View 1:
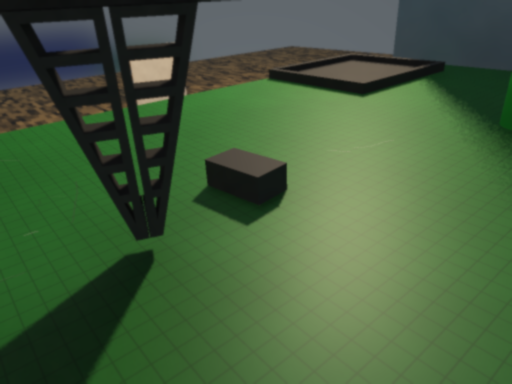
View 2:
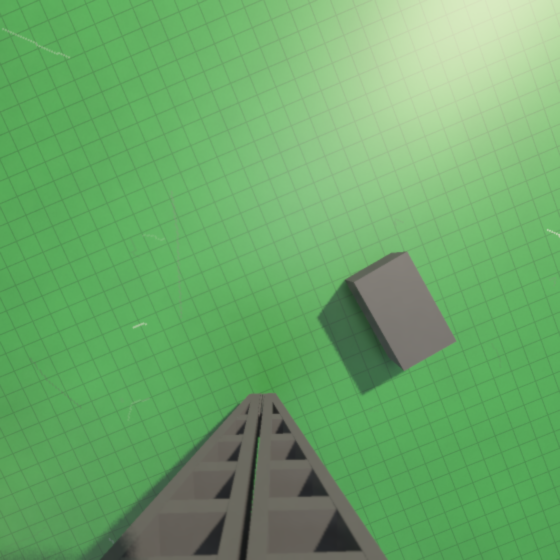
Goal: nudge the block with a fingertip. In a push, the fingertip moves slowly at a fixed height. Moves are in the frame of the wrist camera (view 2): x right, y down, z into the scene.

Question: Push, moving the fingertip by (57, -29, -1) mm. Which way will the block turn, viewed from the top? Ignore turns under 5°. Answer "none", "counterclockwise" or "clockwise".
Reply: counterclockwise

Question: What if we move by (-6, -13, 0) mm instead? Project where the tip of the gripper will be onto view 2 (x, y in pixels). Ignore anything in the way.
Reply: (249, 371)
